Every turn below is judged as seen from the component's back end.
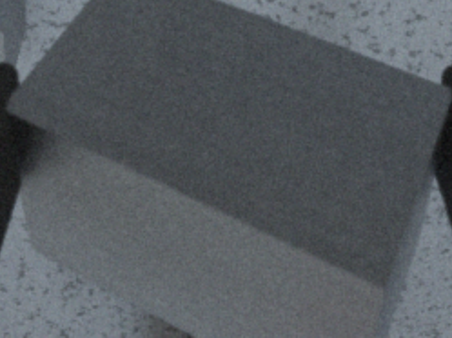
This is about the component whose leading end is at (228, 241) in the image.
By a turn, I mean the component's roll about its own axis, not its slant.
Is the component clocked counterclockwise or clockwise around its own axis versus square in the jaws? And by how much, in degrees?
Clockwise, 26°
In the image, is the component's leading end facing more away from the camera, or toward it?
Away
